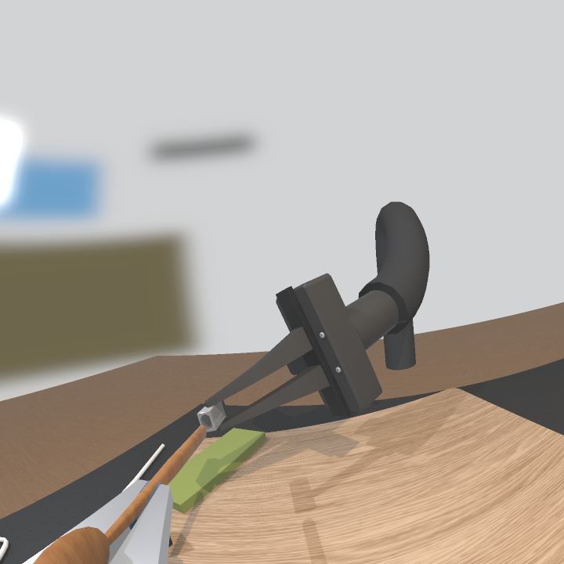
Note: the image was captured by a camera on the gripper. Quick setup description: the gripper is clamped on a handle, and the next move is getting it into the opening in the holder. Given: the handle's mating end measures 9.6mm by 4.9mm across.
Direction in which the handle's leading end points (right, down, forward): [0.00, 0.18, 0.98]

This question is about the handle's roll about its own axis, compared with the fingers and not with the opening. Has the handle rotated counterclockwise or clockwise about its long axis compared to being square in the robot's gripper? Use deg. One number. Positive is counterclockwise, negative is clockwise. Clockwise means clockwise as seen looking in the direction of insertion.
-2
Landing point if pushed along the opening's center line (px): x=207, y=425

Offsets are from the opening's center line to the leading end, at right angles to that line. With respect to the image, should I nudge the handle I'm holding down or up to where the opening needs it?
up

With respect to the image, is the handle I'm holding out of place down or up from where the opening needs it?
down
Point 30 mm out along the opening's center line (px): x=193, y=436
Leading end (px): x=204, y=430
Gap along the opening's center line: 0.010 m
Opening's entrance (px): x=206, y=422

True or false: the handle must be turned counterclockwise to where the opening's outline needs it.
True

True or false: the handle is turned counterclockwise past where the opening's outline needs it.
False

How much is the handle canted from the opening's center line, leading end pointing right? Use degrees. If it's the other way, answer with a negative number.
0
